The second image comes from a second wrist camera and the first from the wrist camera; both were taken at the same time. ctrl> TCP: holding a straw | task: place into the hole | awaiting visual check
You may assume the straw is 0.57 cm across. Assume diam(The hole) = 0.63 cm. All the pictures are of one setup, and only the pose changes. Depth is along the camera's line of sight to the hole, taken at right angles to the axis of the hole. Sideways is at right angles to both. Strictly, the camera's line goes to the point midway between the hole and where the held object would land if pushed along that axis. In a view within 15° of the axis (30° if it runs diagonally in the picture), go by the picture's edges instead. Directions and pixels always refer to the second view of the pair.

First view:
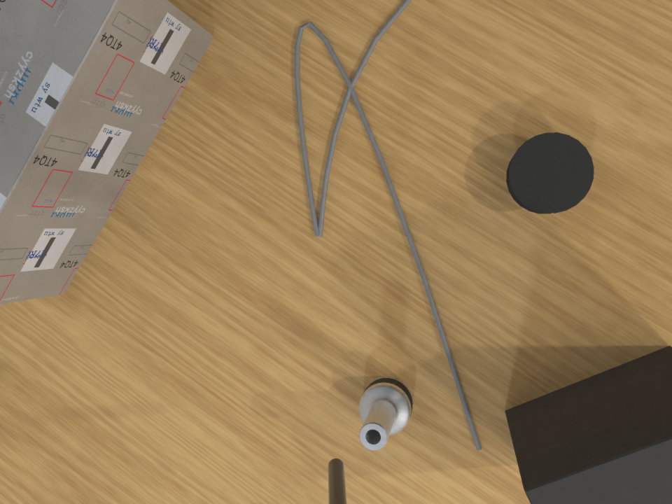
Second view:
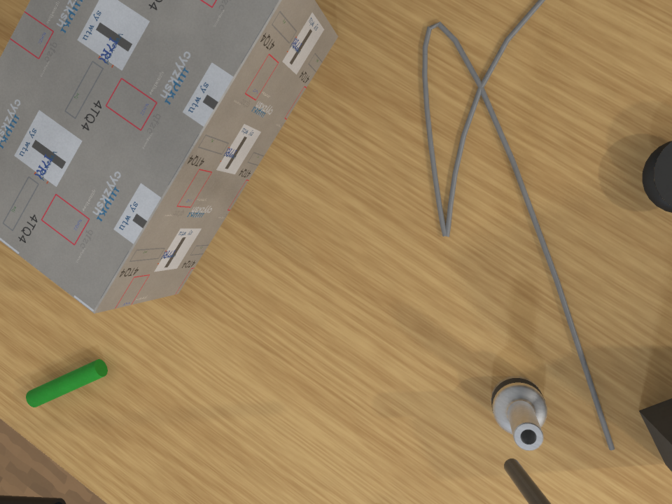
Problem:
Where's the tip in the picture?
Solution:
[511, 466]

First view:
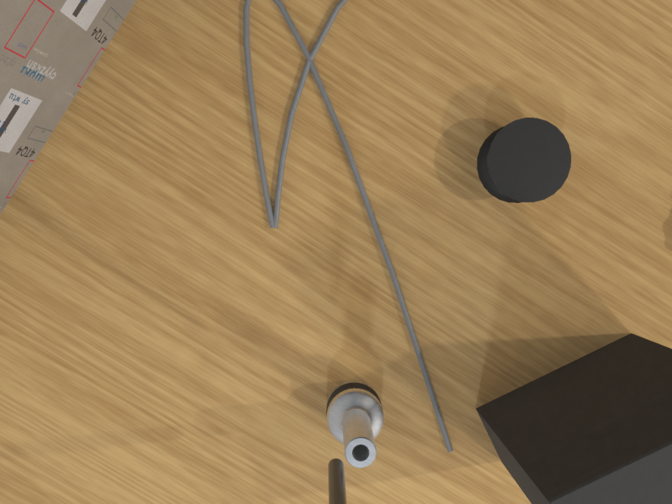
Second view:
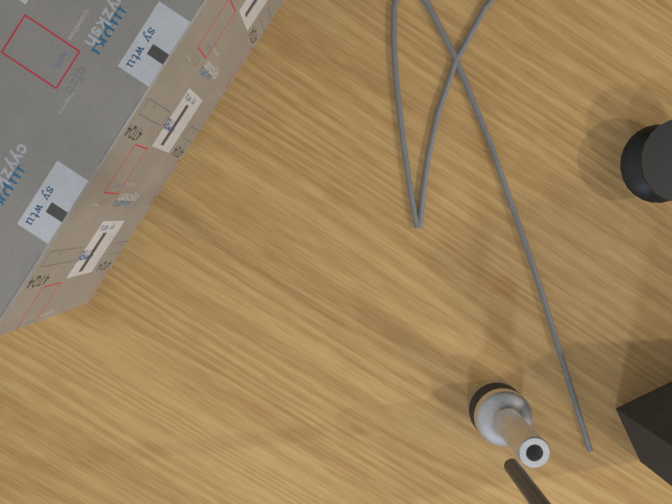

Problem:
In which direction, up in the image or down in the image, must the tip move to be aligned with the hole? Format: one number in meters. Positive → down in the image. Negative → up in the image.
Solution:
-0.0038

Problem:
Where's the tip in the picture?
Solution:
[511, 466]

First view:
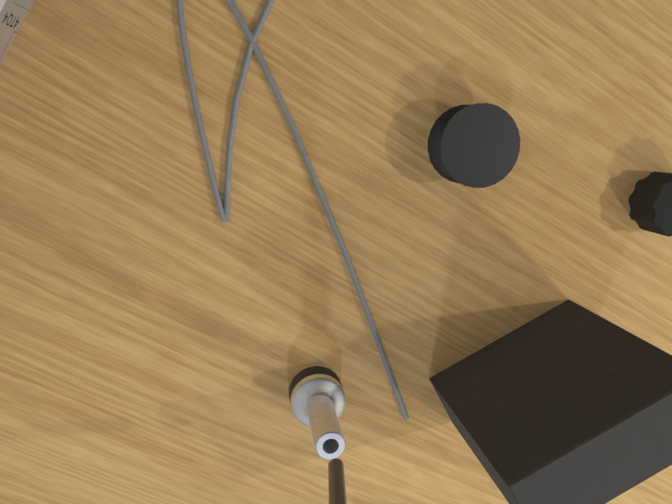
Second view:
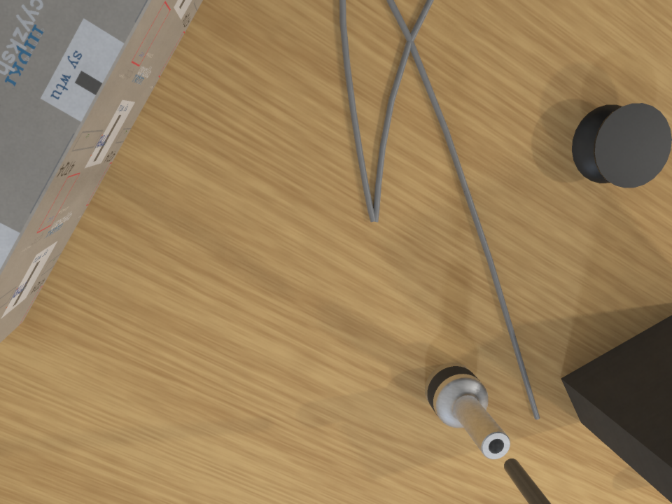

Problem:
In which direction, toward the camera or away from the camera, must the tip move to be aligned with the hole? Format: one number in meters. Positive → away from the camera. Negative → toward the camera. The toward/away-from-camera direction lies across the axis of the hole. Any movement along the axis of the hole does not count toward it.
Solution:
0.0001

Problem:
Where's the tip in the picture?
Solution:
[511, 466]

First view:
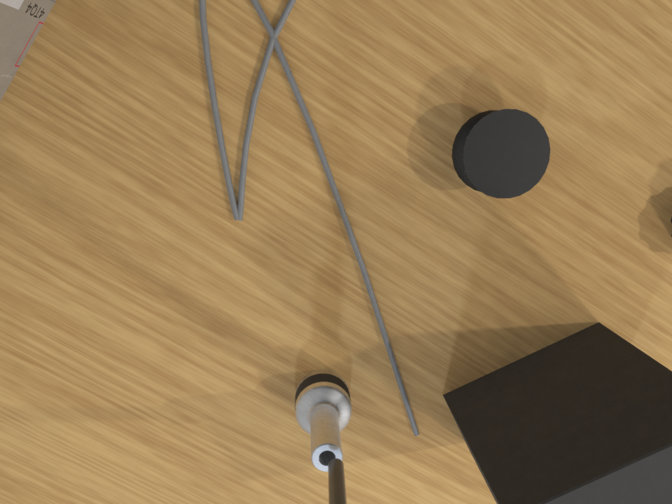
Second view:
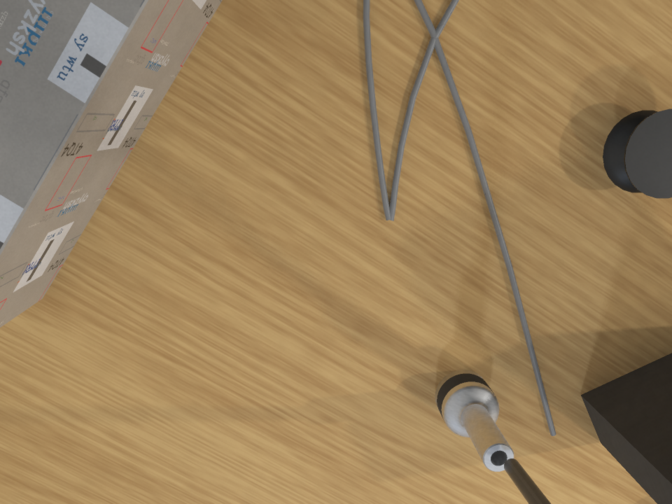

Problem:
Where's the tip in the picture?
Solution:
[511, 466]

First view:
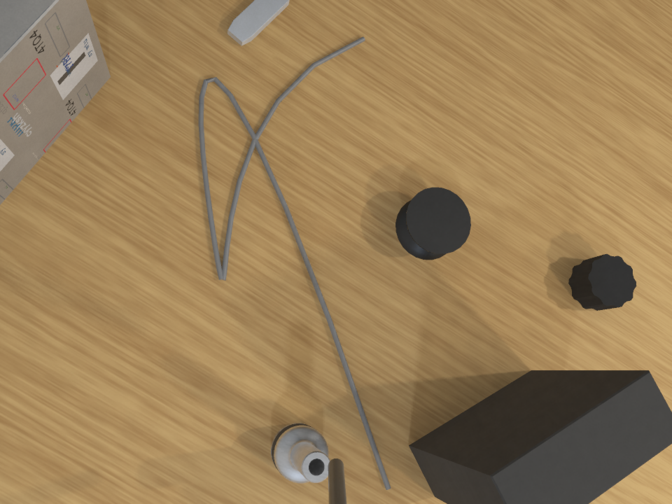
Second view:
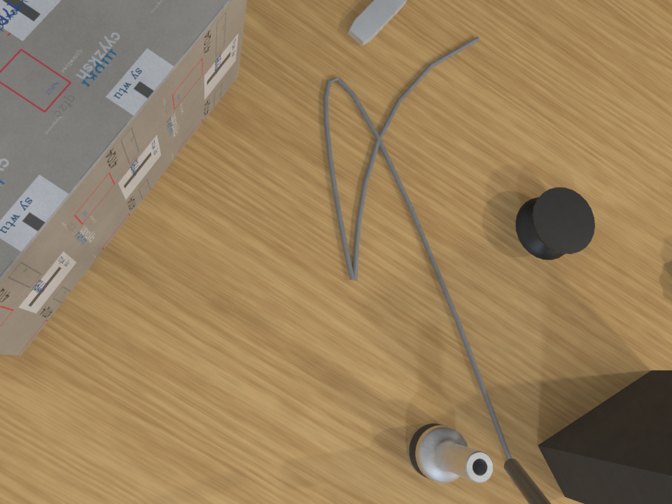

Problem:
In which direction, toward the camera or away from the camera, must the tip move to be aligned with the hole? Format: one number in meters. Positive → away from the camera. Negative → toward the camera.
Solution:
-0.0026

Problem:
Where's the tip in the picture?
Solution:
[511, 466]
